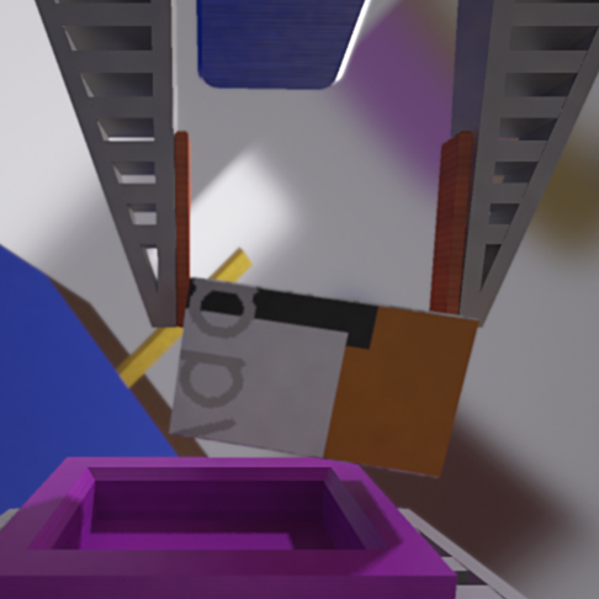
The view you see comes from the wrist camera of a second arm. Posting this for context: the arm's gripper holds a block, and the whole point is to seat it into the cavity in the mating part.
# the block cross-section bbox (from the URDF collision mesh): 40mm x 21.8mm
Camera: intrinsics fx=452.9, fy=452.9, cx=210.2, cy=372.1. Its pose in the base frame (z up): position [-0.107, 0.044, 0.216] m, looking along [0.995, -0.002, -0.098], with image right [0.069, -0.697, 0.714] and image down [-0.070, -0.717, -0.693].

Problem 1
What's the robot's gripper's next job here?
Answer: Swing the block's back end 8 deg left, pivoting on its leading end. Twist it 4 deg counterclockwise, as seen from its back end. Move the block 14.1 mm left and 5.2 mm toward the camera. Then slide it straight in.
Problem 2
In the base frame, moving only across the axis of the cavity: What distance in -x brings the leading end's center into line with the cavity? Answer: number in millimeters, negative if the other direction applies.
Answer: 4.8
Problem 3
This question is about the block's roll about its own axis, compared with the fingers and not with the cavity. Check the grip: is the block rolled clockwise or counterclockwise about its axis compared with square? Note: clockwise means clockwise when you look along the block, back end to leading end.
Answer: Clockwise
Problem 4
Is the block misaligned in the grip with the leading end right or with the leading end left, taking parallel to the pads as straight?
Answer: Left
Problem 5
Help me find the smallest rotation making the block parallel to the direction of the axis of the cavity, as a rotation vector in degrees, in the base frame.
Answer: [-8, 0, -1]
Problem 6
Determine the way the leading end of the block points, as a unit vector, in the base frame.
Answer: [0.10, -0.60, -0.80]
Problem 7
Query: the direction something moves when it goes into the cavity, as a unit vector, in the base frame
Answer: [0.09, -0.71, -0.70]
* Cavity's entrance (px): [208, 500]
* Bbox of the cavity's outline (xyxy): [46, 470, 370, 541]
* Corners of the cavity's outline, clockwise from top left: [94, 470], [323, 470], [370, 541], [46, 541]
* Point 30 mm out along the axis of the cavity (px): [208, 318]
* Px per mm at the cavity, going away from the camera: 2.7
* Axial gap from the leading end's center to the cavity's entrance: 10.3 mm
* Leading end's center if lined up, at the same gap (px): [208, 440]
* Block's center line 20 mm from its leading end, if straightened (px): [297, 315]
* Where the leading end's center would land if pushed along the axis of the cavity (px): [292, 490]
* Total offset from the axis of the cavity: 15.1 mm
